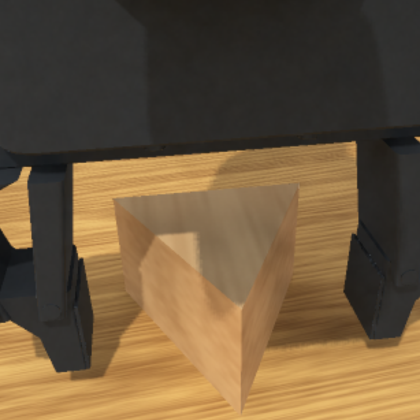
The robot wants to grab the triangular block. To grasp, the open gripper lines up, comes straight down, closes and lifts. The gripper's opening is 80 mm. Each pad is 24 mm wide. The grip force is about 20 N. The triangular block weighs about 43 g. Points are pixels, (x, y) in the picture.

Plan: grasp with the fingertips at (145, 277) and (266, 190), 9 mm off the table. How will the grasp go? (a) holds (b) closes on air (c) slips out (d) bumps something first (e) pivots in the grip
d
